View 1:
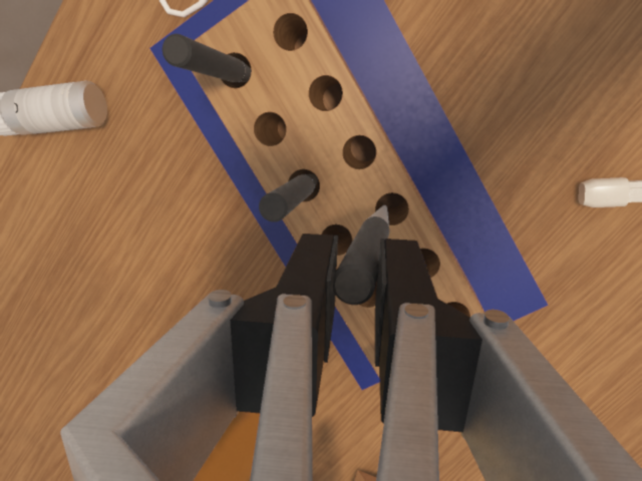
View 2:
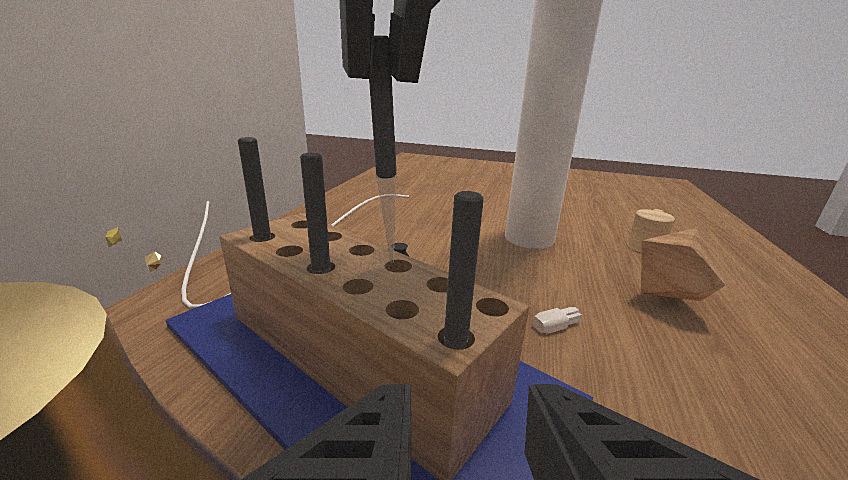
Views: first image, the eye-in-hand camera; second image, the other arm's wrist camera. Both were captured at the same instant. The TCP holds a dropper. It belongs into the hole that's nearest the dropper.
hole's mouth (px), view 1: [392, 209]
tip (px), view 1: [384, 207]
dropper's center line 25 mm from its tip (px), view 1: [380, 217]
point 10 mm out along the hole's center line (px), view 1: [392, 212]
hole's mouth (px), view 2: [398, 265]
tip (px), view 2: [391, 262]
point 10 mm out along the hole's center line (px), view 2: [398, 250]
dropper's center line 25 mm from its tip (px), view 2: [389, 223]
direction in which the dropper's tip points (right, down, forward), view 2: [0.02, 0.90, 0.44]
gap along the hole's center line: 2.4 mm
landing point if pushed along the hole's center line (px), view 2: [391, 265]
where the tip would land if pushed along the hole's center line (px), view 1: [384, 206]
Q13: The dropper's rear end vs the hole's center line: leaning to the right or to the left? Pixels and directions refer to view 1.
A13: left
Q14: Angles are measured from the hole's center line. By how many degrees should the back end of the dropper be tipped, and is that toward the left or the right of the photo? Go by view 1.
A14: 3°, toward the right.
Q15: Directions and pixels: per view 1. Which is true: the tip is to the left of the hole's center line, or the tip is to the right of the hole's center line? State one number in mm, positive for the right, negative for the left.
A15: -3.6
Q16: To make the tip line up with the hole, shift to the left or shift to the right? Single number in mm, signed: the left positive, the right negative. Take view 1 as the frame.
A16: -3.6
